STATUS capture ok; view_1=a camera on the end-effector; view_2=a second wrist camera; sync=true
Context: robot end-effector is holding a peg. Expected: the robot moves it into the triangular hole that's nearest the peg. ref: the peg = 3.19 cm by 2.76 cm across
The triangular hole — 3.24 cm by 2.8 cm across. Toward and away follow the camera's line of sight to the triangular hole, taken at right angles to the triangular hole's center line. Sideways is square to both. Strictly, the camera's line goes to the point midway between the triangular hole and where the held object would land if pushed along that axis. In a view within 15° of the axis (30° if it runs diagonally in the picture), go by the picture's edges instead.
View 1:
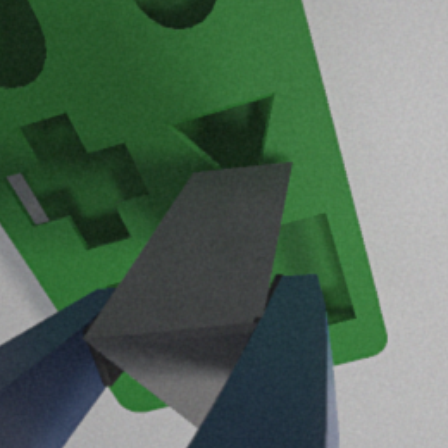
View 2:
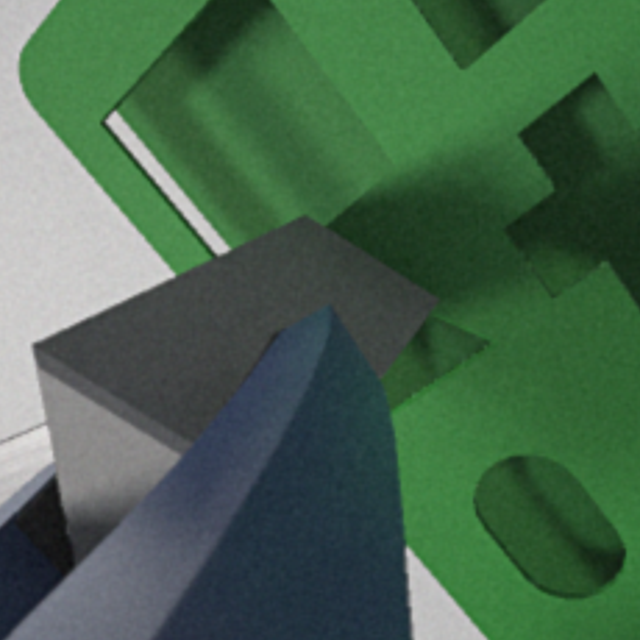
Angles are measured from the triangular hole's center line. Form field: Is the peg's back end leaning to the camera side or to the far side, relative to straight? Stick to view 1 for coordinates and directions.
The back end leans 3° to the far side.
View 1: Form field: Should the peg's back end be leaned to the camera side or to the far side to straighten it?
The back end should be leaned 3° to the camera side.
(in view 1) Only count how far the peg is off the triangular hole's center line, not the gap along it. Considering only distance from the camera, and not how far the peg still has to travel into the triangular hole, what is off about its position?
It is too far from the camera
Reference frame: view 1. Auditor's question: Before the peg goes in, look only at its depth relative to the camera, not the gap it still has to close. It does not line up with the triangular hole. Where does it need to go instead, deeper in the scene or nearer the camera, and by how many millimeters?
Nearer the camera, 12 mm
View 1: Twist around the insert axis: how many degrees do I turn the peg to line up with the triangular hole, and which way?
9°, counterclockwise
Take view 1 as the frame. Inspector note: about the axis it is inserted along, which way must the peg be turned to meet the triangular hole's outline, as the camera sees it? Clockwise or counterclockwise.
counterclockwise
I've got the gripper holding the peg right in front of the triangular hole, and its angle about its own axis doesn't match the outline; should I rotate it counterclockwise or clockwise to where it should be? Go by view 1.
Rotate it 9° counterclockwise.
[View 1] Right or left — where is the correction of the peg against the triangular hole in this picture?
Left
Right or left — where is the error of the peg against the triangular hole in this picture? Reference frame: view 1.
Right
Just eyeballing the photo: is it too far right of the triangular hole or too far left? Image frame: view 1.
It's too far right.
